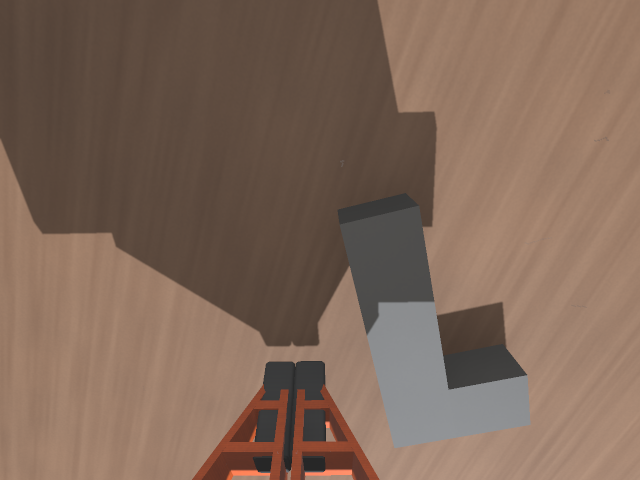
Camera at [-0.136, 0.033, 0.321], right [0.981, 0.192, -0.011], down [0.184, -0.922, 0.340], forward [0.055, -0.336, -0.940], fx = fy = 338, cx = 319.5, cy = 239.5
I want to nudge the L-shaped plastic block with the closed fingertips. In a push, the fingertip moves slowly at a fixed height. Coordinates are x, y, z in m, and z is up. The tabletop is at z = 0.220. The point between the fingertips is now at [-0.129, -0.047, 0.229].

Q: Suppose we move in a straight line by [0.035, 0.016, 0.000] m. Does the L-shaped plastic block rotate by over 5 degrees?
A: No.
